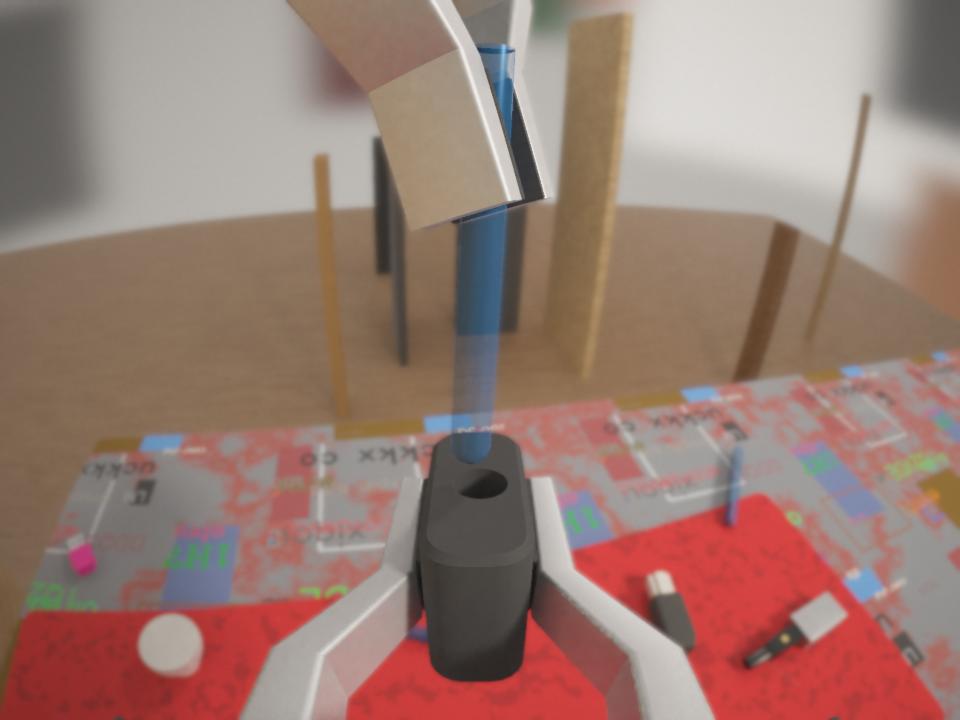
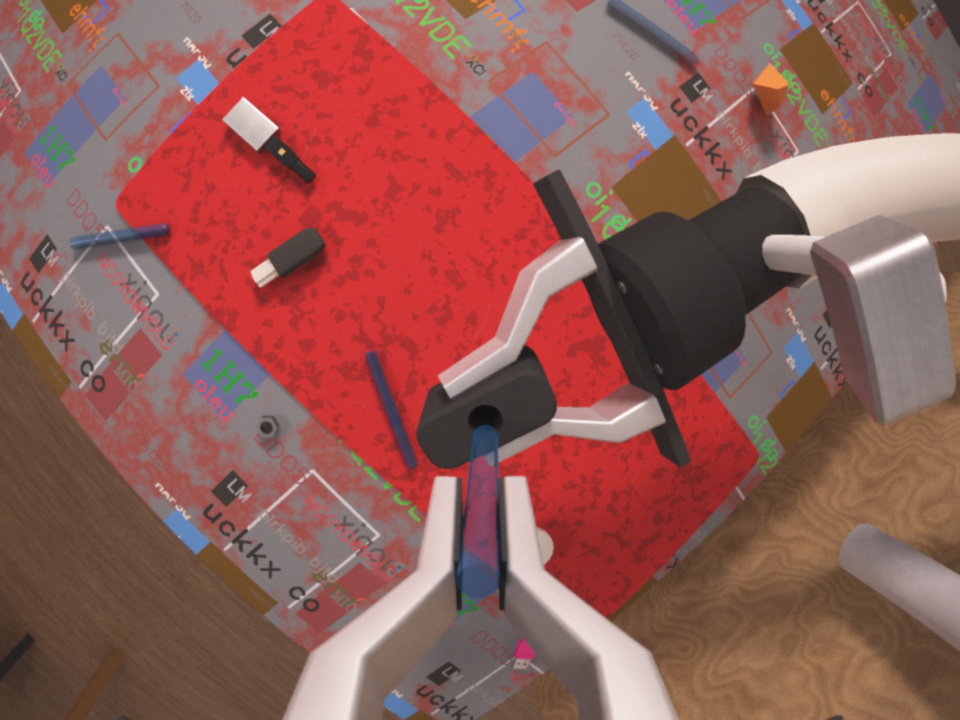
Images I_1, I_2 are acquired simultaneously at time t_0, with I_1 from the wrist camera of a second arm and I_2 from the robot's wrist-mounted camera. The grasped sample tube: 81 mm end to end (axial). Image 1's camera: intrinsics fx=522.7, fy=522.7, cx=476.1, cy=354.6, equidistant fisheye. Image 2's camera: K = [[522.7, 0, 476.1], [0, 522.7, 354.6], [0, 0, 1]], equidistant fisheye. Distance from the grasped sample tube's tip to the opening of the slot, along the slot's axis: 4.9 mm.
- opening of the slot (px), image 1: [480, 483]
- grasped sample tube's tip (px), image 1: [469, 460]
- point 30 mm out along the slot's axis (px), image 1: [480, 350]
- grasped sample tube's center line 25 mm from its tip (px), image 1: [476, 348]
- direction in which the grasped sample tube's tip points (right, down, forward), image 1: [-0.05, 0.94, 0.33]
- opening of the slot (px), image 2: [485, 421]
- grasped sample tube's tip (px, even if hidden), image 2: [485, 433]
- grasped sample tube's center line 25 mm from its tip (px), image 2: [484, 463]
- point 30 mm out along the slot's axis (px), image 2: [486, 459]
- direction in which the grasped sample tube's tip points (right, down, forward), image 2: [0.03, -0.21, 0.98]
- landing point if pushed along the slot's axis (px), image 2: [485, 427]
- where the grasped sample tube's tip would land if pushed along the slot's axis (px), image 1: [470, 480]

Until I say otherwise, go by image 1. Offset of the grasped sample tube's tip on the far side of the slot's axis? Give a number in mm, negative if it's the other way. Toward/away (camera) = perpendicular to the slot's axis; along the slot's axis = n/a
1.2

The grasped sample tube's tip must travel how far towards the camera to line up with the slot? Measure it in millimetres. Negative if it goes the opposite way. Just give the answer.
1.2

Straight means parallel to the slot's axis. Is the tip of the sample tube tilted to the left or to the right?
The tip is tilted to the left.

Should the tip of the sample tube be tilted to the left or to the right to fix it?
The tip should be tilted to the right.

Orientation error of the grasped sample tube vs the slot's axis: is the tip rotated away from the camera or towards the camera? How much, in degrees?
0.2 degrees towards

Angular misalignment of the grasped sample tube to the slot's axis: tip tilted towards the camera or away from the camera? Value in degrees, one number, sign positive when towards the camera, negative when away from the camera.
0.2
